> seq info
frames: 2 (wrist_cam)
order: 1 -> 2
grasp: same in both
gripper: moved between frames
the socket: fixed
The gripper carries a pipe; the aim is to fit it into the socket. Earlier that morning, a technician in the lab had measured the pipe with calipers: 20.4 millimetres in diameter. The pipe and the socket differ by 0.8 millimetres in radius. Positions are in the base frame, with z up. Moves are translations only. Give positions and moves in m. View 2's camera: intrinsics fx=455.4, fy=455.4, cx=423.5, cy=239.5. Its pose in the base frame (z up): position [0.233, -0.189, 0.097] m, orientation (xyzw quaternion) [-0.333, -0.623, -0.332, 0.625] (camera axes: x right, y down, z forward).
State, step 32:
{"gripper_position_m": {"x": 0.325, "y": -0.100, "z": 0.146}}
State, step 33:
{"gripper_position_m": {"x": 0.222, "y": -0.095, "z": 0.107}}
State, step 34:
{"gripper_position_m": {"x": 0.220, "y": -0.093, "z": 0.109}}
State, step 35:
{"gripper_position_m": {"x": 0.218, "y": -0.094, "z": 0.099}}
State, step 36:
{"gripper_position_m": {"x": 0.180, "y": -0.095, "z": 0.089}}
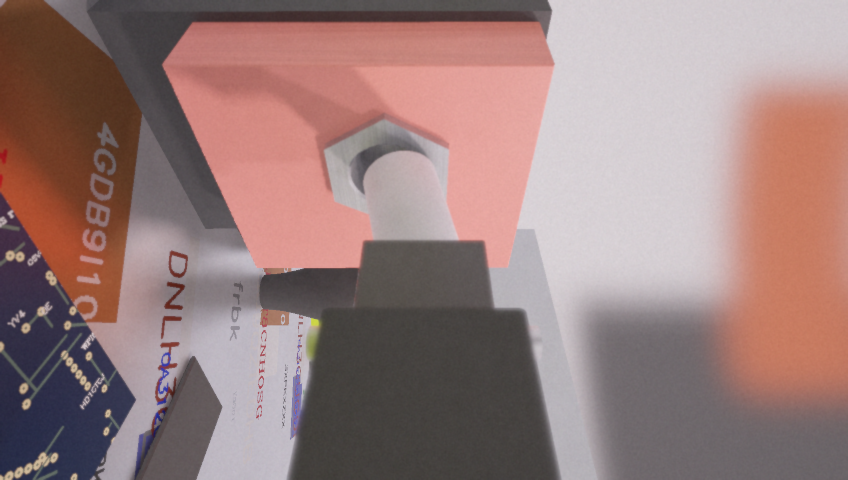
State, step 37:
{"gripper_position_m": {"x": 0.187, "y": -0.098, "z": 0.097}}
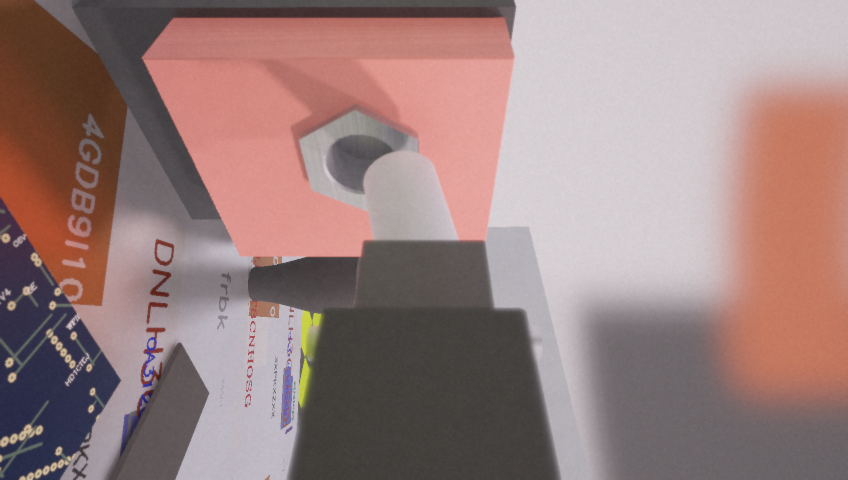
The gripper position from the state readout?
{"x": 0.187, "y": -0.098, "z": 0.097}

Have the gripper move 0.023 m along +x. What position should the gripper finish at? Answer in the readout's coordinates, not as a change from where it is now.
{"x": 0.210, "y": -0.098, "z": 0.097}

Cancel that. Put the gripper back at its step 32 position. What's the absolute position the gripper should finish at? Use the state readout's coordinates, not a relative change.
{"x": 0.325, "y": -0.100, "z": 0.146}
